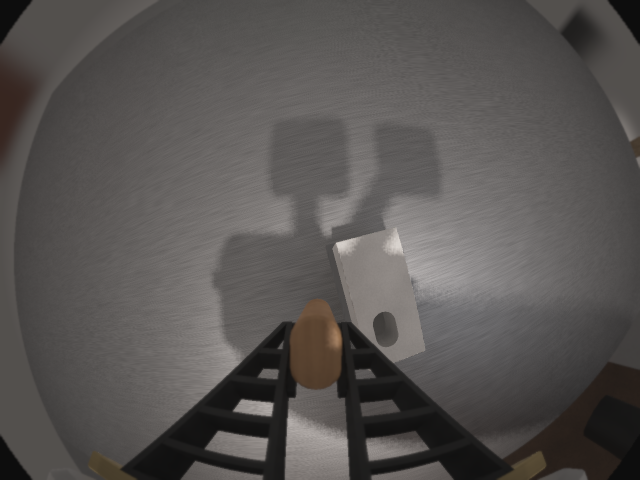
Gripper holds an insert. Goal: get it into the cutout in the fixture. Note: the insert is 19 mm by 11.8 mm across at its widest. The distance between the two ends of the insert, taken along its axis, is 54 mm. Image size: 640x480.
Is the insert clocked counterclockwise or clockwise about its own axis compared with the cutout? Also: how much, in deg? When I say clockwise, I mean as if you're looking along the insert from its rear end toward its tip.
clockwise, 14.8 degrees
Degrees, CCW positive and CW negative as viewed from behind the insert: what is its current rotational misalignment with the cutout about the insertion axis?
-14.8°
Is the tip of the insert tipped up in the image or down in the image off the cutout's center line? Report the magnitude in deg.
down, 2.1 degrees
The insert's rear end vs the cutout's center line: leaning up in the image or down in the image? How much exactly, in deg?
up, 2.1 degrees
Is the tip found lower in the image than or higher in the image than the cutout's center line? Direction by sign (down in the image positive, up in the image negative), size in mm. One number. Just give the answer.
-8.1
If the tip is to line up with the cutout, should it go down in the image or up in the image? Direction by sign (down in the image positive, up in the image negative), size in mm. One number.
8.1
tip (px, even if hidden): (317, 319)
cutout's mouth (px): (385, 329)
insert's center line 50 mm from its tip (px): (315, 350)
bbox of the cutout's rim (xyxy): [372, 311, 398, 347]
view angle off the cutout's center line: 21.9 degrees
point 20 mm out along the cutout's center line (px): (399, 340)
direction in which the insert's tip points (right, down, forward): [0.00, 0.18, 0.98]
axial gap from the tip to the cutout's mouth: 6.8 mm
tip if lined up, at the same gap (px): (389, 333)
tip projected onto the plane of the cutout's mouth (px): (317, 316)
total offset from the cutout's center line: 35.2 mm
